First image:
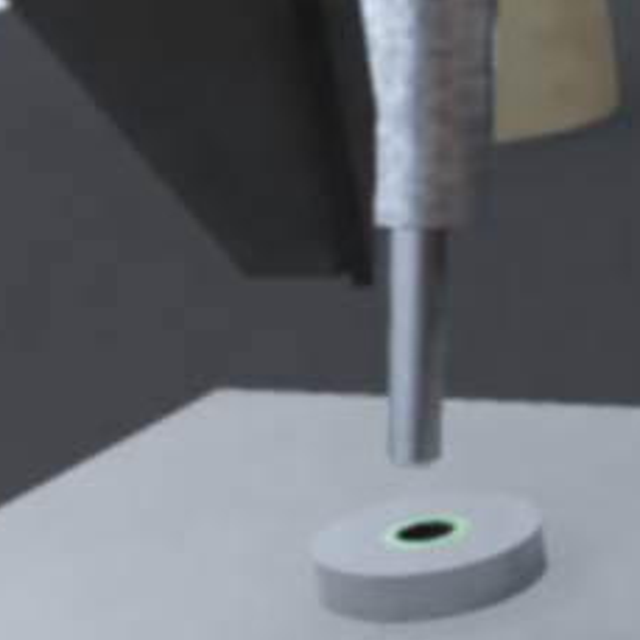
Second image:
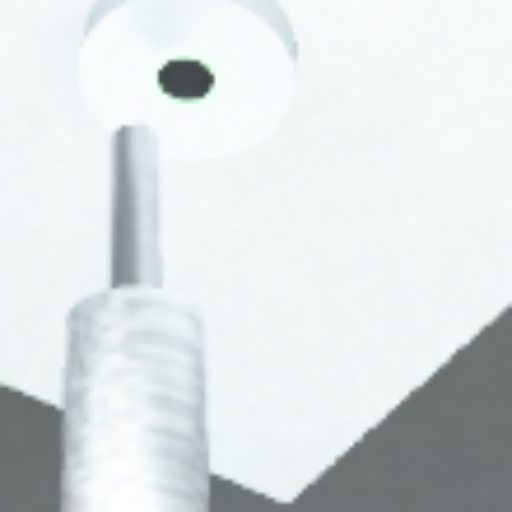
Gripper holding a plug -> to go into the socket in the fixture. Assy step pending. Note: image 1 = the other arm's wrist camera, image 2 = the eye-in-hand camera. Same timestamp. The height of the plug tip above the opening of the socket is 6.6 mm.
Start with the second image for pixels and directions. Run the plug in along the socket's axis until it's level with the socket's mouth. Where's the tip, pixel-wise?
(143, 79)
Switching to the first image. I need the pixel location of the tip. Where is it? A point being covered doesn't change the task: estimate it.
(413, 463)
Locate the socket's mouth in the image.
(425, 531)
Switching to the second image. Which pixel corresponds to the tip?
(135, 134)
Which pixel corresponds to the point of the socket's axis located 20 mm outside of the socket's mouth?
(164, 256)
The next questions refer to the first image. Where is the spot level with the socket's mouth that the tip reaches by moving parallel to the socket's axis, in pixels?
(427, 547)
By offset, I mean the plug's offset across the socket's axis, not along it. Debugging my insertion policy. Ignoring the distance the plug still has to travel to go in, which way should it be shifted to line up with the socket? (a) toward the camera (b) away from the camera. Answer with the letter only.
b
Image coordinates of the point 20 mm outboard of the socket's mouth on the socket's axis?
(385, 275)
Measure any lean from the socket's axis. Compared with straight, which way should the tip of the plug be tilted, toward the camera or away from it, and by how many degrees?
Away from the camera, 5°
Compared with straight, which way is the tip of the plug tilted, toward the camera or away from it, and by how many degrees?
Toward the camera, 5°
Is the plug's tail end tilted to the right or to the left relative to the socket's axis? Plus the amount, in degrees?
right, 10°
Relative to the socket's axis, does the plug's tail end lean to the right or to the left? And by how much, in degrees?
right, 10°
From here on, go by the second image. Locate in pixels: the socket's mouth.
(185, 79)
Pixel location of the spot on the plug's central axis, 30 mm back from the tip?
(135, 467)
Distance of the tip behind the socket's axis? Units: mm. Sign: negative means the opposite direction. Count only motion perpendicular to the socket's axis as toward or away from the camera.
0.6
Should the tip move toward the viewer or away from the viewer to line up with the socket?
toward
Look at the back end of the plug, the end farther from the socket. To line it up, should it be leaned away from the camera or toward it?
Toward it
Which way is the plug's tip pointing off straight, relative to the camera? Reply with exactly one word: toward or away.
toward
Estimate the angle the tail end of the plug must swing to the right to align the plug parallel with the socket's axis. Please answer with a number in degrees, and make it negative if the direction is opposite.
-6
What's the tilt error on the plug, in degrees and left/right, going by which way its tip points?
6° left
